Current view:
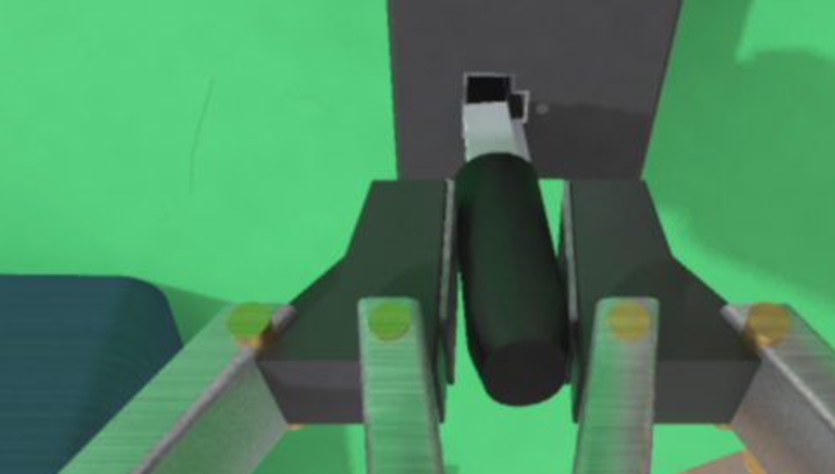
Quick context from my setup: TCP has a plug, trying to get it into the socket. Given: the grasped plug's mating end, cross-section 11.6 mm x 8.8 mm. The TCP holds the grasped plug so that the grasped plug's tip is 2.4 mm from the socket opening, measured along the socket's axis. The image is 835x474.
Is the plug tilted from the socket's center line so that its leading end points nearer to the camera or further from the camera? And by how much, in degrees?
6.5 deg further
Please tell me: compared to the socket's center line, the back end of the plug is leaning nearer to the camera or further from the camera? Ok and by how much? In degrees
6.5 deg nearer
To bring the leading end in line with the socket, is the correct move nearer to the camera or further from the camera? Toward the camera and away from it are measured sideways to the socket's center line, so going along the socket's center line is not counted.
Nearer
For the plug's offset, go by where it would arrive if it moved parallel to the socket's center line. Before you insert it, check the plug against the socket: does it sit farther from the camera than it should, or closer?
Farther
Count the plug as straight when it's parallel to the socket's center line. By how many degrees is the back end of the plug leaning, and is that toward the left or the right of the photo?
3.7°, toward the right.
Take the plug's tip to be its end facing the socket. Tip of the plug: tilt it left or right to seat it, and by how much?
Right by 3.7°
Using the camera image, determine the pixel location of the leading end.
(485, 133)
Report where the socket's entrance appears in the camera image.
(488, 106)
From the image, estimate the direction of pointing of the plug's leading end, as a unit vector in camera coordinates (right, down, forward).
[-0.11, -0.61, 0.78]
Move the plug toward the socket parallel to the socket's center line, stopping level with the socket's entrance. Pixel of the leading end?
(485, 123)
